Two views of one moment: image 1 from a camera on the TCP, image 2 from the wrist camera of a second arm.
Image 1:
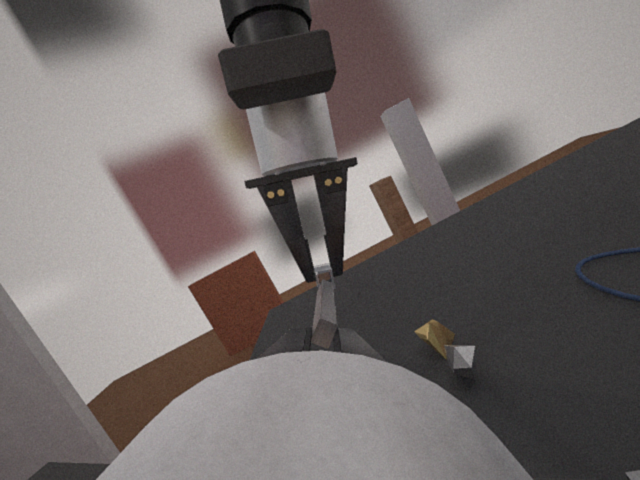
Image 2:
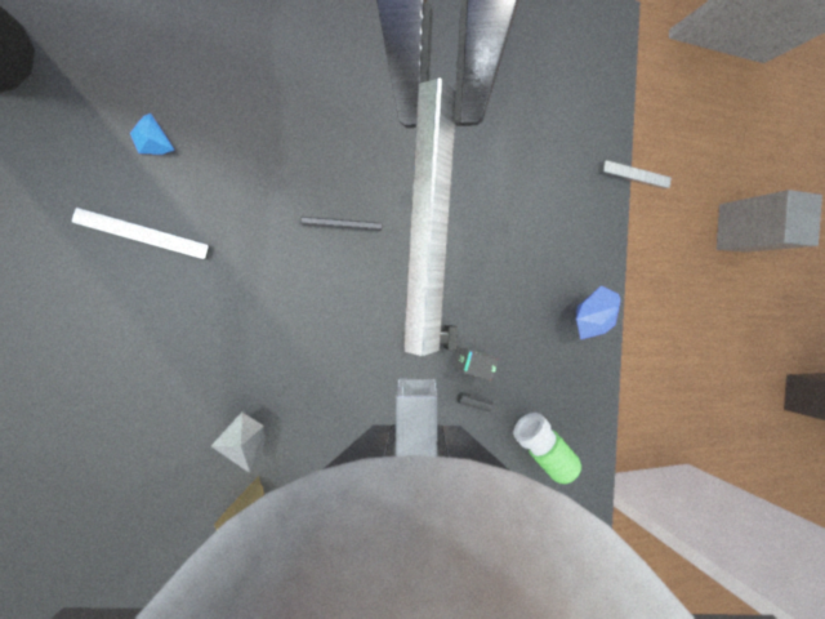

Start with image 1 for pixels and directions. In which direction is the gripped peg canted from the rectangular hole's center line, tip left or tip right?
Right

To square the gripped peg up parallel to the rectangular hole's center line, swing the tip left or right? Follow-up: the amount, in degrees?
3° left

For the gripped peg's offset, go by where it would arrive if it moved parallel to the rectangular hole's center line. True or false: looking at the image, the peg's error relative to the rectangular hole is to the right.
False

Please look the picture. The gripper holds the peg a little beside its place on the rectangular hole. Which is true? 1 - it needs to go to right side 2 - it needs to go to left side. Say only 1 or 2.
1

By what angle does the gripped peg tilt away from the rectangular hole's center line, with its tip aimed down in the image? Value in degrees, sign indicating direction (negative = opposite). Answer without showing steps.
-3

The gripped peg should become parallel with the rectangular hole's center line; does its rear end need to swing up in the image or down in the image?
Up

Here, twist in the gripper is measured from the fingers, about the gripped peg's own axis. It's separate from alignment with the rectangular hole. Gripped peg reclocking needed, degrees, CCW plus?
+20°

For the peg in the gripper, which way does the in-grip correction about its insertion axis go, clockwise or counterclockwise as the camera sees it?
counterclockwise

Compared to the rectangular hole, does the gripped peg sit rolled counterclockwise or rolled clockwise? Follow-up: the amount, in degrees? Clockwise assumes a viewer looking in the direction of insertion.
34° clockwise

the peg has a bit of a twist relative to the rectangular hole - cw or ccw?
cw

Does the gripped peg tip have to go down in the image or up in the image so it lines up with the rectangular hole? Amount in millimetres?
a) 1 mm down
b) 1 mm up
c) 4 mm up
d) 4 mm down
c

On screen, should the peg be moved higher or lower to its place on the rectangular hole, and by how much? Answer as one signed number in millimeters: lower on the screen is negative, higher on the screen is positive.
+4 mm

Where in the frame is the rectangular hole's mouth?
[325, 280]

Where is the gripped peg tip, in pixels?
[324, 288]

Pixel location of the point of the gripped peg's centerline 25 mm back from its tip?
[324, 296]

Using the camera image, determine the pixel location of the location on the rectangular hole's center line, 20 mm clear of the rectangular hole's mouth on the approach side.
[326, 284]

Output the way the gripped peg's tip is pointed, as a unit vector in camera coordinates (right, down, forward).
[0.02, -0.05, 1.00]

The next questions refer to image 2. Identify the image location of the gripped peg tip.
[421, 350]

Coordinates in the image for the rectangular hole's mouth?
[416, 387]

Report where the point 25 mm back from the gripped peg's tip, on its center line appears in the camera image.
[426, 280]

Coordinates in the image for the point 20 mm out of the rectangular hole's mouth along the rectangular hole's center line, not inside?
[417, 331]

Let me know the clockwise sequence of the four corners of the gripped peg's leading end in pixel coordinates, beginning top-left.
[402, 351], [420, 345], [440, 350], [422, 355]

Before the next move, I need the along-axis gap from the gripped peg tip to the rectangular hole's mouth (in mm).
12

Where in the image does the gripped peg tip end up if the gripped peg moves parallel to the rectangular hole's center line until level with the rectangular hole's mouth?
[421, 383]

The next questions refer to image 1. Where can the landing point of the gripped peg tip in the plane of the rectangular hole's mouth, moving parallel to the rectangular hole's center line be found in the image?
[324, 285]
